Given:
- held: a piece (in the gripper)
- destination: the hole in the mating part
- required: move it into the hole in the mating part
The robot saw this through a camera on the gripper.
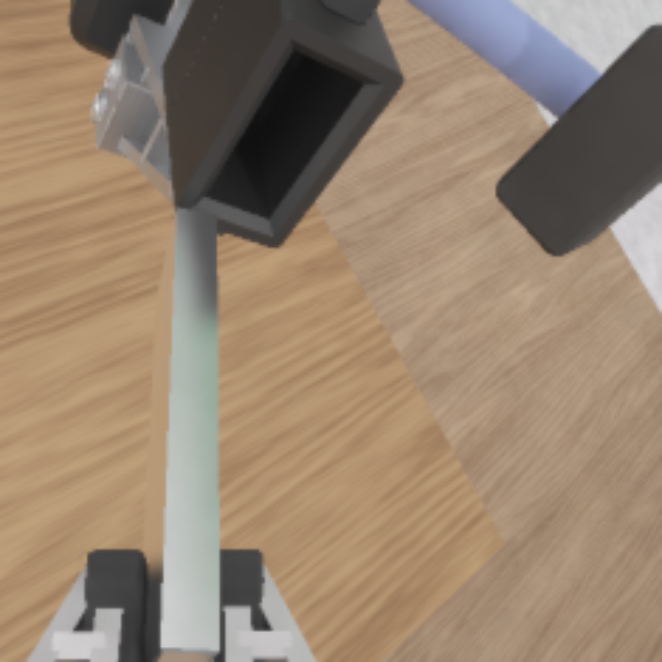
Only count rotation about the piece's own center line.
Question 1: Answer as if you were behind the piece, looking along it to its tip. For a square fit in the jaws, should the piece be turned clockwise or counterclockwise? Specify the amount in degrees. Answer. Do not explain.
12.4° counterclockwise
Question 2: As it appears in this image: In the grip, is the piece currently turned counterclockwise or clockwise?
Clockwise
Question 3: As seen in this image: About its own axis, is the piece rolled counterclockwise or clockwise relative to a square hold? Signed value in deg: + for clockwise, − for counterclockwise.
12.4
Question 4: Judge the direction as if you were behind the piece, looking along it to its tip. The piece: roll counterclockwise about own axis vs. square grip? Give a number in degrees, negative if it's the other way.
-12.4
